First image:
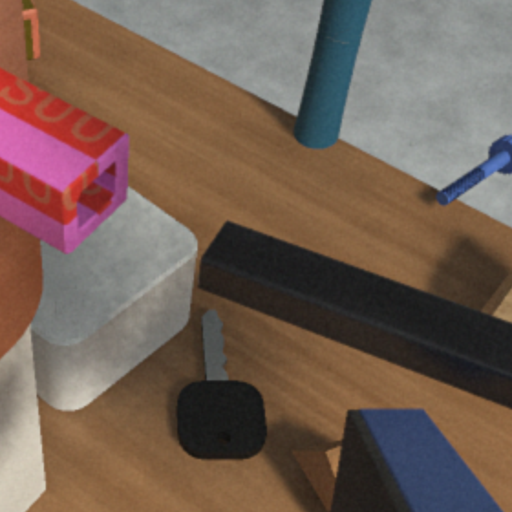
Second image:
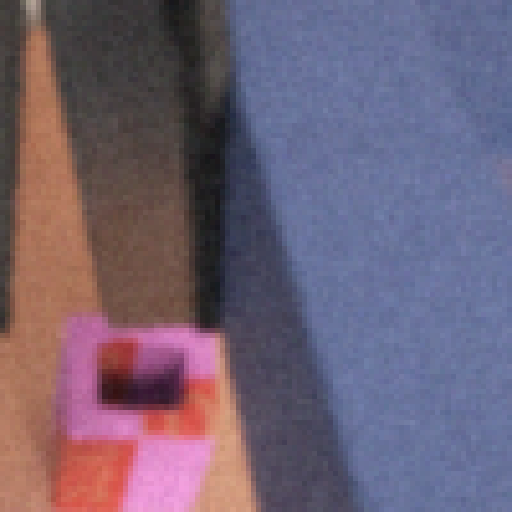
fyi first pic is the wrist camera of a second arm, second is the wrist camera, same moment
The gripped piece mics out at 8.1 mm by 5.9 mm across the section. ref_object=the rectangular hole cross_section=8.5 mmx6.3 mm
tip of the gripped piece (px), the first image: [212, 254]
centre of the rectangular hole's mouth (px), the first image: [98, 196]
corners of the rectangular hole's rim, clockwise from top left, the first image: [78, 196], [118, 160], [117, 196], [79, 231]
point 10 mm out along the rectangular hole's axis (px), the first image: [158, 229]
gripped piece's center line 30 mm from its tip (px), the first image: [438, 338]
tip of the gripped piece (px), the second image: [152, 296]
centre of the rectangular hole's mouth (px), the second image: [141, 374]
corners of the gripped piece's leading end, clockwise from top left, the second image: [104, 264], [200, 261], [202, 328], [104, 330]
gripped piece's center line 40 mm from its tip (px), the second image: [120, 74]
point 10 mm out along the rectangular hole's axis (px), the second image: [151, 332]
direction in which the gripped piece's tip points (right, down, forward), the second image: [0.08, 0.52, 0.85]
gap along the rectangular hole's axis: 18 mm
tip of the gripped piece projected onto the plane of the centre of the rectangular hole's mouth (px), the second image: [134, 373]
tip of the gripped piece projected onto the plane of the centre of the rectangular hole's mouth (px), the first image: [101, 193]
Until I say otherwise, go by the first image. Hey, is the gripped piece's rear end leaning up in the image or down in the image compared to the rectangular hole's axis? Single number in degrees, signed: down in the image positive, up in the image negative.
-8
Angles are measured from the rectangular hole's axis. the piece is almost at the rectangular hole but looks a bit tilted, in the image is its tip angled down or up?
its tip is angled down.
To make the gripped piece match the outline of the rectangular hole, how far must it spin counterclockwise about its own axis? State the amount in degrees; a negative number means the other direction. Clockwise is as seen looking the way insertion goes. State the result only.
0
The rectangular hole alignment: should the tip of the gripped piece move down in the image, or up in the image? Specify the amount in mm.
0 mm
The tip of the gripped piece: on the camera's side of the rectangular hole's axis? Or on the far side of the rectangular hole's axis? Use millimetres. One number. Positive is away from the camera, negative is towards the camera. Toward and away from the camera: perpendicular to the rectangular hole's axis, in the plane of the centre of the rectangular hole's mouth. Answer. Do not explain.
0
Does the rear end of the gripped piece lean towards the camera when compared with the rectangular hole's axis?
no
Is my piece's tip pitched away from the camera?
No.
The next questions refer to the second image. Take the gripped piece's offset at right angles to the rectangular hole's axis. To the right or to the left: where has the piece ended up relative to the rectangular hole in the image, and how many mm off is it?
To the left, 1 mm
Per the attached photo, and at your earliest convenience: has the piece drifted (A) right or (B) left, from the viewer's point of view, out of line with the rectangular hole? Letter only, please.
B
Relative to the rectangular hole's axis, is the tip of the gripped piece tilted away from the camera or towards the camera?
away
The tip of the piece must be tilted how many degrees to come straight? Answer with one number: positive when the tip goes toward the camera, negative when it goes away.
+4°
